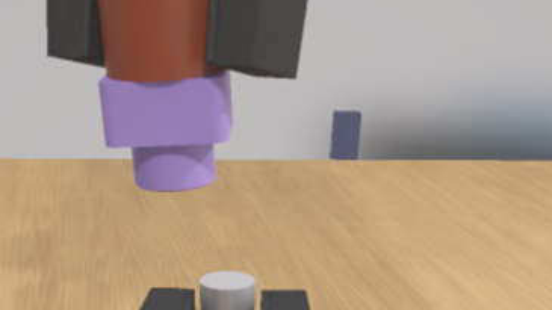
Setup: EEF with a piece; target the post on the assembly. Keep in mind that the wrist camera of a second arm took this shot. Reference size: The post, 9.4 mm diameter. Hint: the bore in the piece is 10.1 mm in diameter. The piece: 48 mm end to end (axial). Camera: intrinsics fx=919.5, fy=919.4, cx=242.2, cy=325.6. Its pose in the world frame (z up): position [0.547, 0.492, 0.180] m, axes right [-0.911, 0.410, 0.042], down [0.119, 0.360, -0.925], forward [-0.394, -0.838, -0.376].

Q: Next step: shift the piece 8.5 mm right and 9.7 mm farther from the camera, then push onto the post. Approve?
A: No. That move goes the wrong way. Tilt the piece's back end 3° right and 2° farther from the camera, pivoting on its leading end. Move the piece 8.5 mm right and 9.7 mm closer to the camera. Then push it straight on.
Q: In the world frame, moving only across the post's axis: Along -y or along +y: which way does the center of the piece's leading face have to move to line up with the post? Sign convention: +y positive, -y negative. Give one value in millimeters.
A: 12.1
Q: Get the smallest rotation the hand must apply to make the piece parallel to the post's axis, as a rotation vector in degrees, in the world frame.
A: [1, -4, 0]
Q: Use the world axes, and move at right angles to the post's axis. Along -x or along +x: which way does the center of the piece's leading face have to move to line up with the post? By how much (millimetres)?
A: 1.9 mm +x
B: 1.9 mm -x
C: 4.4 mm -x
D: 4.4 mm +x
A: C
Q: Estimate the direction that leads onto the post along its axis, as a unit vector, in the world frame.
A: [-0.04, 0.02, -1.00]
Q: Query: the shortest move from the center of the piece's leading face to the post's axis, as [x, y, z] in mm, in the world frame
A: [-4.4, 12.1, 0.4]
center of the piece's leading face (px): [175, 181]
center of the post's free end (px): [227, 280]
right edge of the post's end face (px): [255, 279]
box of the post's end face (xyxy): [199, 271, 255, 289]
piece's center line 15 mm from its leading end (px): [167, 92]
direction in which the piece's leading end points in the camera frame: [0.05, 0.91, 0.41]
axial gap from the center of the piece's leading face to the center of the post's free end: 14.7 mm
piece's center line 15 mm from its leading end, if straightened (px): [173, 91]
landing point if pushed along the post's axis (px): [177, 262]
